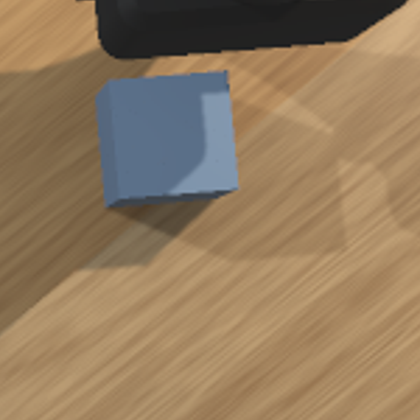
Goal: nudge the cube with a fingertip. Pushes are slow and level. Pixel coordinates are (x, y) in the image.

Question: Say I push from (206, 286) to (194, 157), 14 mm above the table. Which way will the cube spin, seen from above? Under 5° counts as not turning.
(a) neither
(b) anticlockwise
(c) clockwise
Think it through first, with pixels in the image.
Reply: In the image, it goes mostly up.
The center of mass is at (164, 141).
The push's line passes right of the center of mass.
Pushing up, right of the center of mass, turns it counterclockwise.
Answer: b
